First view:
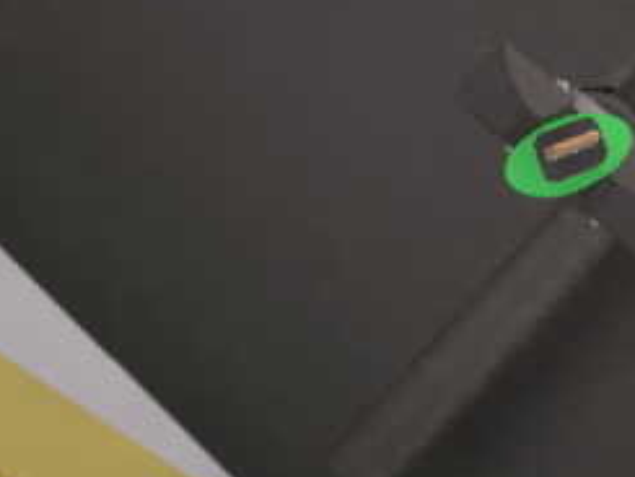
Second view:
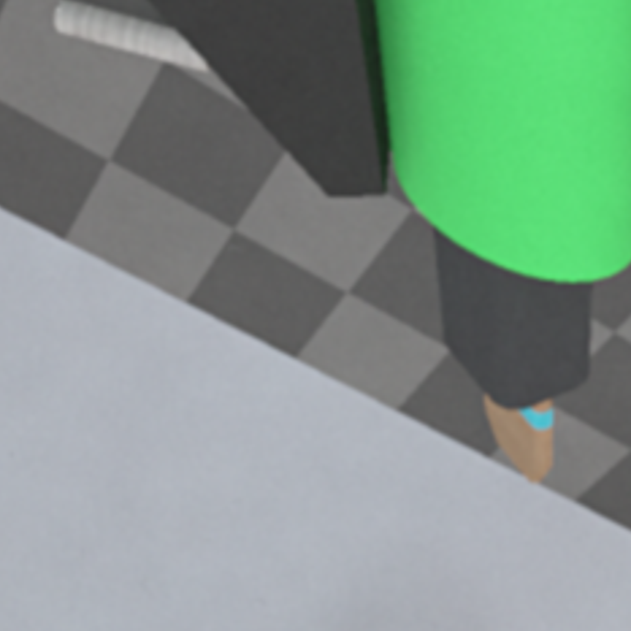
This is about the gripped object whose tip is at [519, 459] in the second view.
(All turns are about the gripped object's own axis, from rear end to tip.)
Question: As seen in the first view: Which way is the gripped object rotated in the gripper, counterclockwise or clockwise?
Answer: Clockwise
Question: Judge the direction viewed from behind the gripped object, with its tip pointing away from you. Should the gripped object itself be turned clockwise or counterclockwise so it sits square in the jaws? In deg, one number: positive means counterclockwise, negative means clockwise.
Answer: -29
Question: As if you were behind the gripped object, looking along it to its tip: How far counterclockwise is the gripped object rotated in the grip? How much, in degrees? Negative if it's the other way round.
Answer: 29
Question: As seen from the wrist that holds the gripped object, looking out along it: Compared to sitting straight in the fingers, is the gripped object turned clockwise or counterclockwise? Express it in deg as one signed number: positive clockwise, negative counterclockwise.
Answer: -29
